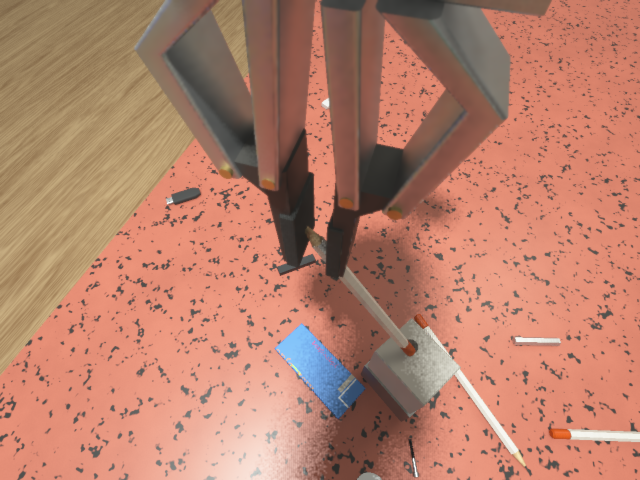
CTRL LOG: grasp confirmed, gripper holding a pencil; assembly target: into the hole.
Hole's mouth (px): [411, 346]
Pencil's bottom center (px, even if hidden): [410, 351]
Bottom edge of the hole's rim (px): [412, 353]
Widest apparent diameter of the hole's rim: 15 px
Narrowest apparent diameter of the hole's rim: 13 px
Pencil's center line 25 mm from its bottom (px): [396, 335]
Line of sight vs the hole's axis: 20.7 degrees
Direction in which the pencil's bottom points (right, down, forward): [0.51, 0.61, 0.61]
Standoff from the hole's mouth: 1.5 mm
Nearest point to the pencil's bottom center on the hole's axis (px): [411, 345]
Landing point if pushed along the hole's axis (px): [410, 352]
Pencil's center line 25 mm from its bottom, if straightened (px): [419, 341]

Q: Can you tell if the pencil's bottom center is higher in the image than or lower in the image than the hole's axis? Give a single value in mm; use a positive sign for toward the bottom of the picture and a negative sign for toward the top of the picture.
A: 4.2

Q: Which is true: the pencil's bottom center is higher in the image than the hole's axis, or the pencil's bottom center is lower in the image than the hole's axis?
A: Lower

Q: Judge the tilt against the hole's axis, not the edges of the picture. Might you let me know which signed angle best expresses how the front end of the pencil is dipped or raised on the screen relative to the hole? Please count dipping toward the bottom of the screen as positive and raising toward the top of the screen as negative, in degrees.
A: +10.6°

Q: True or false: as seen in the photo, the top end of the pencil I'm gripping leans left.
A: True

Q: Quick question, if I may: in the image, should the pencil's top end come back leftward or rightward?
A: It should come back 30.4° rightward.
